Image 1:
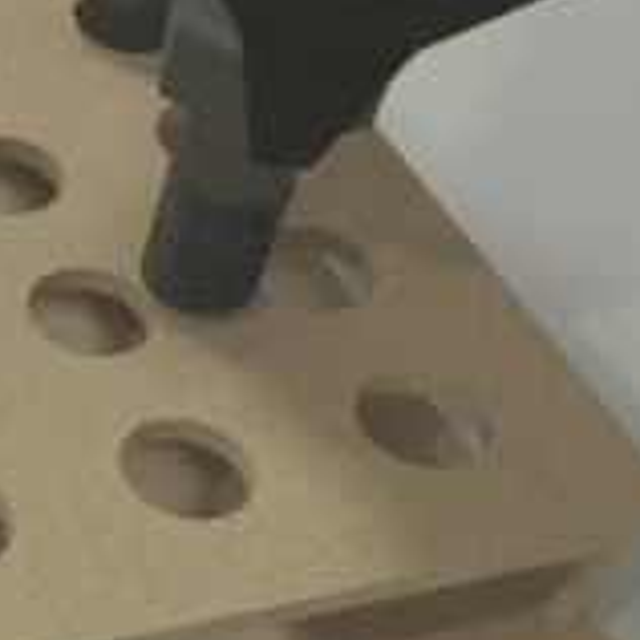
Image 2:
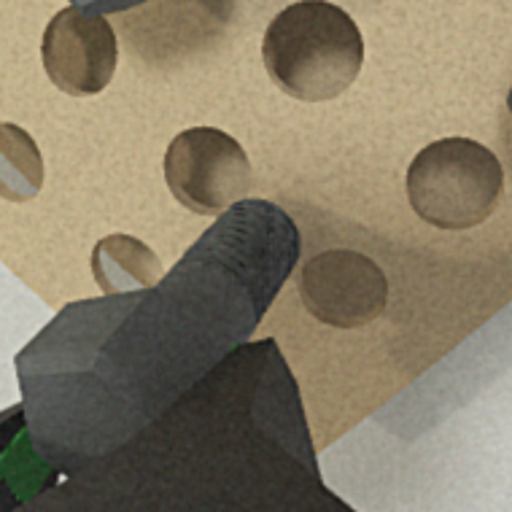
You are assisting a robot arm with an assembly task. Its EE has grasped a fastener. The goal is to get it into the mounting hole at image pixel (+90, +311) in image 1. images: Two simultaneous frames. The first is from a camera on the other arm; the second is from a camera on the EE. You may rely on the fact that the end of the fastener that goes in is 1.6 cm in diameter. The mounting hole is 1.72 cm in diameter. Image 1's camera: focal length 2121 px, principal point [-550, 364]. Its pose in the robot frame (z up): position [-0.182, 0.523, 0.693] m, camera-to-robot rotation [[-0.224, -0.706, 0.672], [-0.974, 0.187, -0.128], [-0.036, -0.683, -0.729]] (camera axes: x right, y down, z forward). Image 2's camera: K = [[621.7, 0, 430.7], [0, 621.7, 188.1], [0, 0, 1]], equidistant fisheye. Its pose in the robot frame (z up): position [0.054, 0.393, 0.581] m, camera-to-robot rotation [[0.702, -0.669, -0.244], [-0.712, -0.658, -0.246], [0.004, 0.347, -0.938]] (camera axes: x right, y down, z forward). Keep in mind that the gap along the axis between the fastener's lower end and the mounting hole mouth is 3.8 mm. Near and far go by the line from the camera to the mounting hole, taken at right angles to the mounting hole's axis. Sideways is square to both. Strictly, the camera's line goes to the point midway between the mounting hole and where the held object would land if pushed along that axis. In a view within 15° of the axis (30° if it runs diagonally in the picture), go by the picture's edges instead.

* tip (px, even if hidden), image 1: [197, 276]
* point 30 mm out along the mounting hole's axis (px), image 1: [133, 147]
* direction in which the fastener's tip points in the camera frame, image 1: [0.07, 0.60, 0.80]
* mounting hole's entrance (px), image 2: [206, 172]
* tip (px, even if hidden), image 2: [260, 237]
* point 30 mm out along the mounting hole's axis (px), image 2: [137, 243]
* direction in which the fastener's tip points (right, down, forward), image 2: [0.10, -0.37, 0.92]
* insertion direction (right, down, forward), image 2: [0.00, -0.35, 0.94]
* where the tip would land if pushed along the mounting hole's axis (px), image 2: [265, 228]
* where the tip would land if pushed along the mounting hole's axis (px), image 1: [191, 295]
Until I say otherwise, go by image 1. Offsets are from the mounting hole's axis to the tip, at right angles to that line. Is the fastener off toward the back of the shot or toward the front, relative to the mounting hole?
Toward the back
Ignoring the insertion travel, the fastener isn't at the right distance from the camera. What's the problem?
It's too far from the camera.
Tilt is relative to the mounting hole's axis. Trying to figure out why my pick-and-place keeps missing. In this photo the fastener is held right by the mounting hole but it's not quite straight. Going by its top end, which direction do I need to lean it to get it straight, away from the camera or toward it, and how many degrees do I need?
Away from the camera, 6°
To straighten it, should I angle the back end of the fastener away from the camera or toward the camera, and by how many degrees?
Away from the camera, 6 degrees
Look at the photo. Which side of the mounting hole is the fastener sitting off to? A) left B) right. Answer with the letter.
B
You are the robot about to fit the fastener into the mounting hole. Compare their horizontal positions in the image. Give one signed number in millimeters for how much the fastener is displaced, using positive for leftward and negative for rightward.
-12.3 mm
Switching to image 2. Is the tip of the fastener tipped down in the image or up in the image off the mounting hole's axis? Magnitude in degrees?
up, 2°
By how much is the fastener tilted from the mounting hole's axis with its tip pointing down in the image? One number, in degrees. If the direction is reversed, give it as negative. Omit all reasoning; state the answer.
-2
